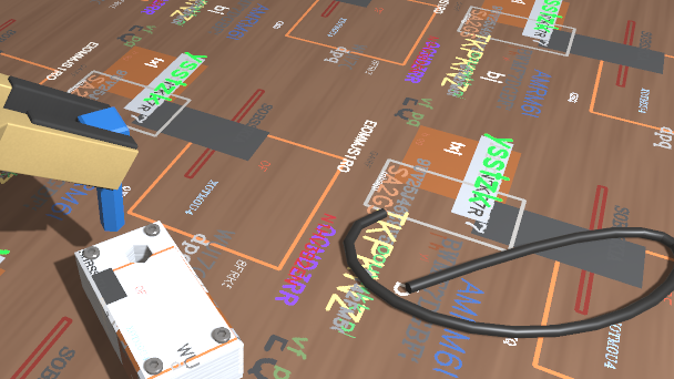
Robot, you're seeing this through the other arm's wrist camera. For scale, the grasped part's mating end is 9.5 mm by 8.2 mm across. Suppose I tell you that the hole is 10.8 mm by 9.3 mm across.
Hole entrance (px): (138, 253)
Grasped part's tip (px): (112, 223)
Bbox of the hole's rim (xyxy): [125, 244, 151, 262]
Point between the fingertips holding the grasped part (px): (111, 146)
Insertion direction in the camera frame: [0.01, 0.72, 0.69]
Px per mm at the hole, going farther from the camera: 1.9
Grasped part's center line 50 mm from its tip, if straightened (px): (94, 119)
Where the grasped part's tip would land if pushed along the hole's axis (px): (114, 234)
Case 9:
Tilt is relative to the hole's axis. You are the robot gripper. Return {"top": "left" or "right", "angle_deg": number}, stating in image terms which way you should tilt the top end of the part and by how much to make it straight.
{"top": "left", "angle_deg": 3}
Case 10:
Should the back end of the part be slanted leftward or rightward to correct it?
It should be slanted leftward.
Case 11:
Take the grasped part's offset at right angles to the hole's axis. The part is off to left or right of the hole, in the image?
Left
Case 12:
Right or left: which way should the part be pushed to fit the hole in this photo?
It should be pushed to the right.
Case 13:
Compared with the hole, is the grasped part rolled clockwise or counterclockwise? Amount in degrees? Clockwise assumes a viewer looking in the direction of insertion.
Clockwise, 1°
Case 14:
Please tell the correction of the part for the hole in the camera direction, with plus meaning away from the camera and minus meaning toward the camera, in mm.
-12 mm
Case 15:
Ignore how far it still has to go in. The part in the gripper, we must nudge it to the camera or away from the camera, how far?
To the camera, 12 mm.
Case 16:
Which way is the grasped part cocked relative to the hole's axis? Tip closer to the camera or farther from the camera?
Farther
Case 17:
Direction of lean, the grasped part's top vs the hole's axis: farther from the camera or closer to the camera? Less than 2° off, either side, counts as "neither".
Closer
